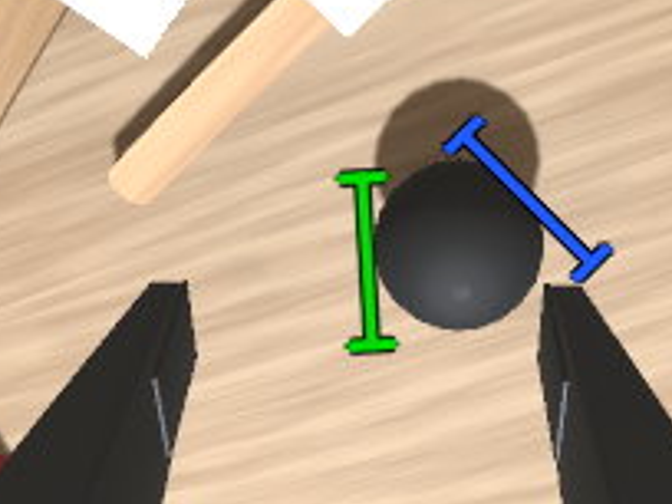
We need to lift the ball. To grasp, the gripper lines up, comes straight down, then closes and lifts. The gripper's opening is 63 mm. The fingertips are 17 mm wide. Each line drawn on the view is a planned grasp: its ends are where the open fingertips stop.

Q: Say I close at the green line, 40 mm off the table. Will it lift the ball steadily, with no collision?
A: No.
